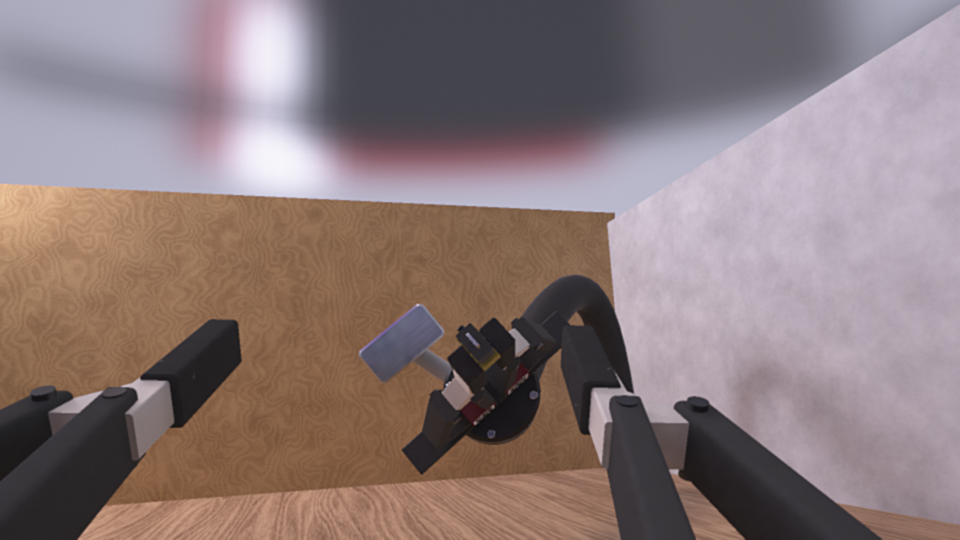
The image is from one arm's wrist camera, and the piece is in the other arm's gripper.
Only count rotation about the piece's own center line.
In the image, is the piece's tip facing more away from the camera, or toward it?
Toward
